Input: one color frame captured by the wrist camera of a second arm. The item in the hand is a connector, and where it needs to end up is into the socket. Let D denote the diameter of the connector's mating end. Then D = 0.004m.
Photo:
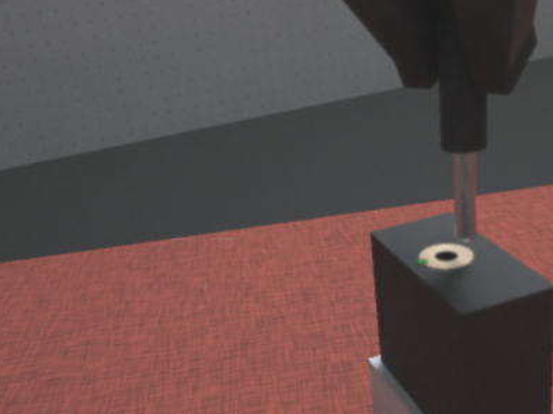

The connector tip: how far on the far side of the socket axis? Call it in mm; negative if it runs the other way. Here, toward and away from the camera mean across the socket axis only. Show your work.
Tip at [465, 237], socket at [446, 256]
Gap along the axis ≈ 5.1 mm
Pushed straight in, it lands at [466, 261]
Its miss has a component of 6.0 px nearer to the camera
Scale that way ≈ 2.4 px/mm
Offset = 6.0 / 2.4 = 2.5 mm
=> -2.5
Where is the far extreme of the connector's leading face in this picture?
[465, 234]
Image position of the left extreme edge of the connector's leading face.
[458, 238]
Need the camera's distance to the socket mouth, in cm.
14.2 cm
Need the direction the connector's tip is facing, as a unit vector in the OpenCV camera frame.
[0.10, 0.90, 0.42]
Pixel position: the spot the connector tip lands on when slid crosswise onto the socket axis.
[445, 232]
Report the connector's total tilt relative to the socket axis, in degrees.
0°
